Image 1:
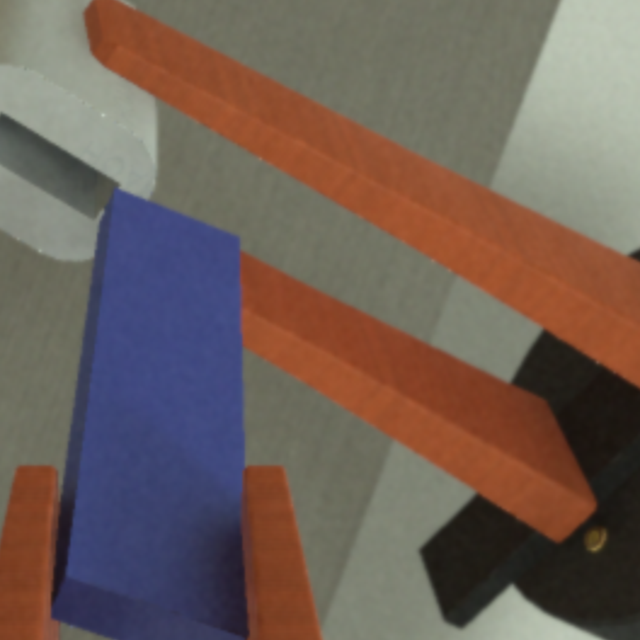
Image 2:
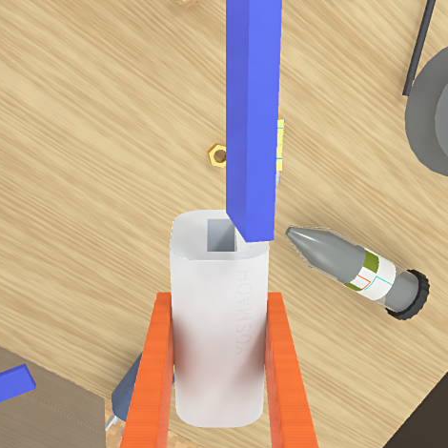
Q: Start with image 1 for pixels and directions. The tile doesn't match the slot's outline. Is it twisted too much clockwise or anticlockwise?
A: anticlockwise
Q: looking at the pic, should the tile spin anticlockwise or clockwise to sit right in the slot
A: clockwise
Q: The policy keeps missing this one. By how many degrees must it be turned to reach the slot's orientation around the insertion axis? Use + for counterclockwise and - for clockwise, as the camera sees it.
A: -11°
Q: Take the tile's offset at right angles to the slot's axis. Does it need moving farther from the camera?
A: No.
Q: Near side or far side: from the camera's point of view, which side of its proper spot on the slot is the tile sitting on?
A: Far side
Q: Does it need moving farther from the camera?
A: No.
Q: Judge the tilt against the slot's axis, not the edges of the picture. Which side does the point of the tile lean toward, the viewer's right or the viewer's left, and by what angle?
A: The viewer's right, 2°
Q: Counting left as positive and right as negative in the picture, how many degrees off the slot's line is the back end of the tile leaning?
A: 2°
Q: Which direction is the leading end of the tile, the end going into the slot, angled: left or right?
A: right
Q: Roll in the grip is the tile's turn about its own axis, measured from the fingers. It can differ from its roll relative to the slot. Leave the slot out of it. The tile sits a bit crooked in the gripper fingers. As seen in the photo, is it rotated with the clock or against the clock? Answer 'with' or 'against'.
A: with
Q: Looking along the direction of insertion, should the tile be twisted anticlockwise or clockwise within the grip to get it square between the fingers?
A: anticlockwise
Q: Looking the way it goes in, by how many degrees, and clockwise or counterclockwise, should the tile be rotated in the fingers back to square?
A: It should be rotated 23° counterclockwise back to square.
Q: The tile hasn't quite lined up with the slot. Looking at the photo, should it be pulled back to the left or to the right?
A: It should be pulled back to the left.
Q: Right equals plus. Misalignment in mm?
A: 16 mm
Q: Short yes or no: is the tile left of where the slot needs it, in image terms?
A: No
